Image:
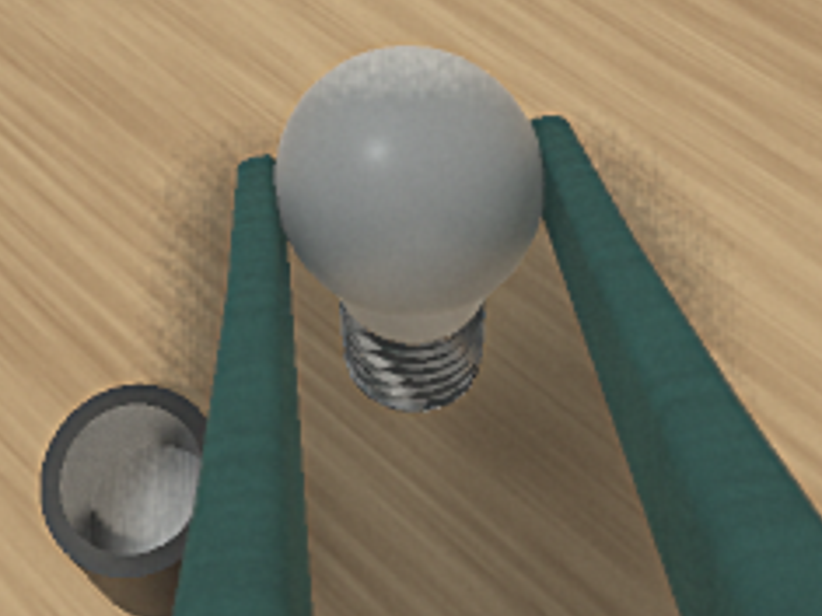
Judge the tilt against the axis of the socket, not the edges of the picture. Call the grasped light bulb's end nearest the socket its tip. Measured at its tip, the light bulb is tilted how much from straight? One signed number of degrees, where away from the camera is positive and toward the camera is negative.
-8°

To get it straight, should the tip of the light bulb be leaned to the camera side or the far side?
Lean it 8° to the far side.

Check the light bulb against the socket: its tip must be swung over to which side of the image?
Right

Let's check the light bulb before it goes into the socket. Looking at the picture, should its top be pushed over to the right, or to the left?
Left

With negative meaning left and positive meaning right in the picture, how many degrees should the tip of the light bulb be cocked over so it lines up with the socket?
5°

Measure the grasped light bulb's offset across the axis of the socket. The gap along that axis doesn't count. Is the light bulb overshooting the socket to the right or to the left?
right
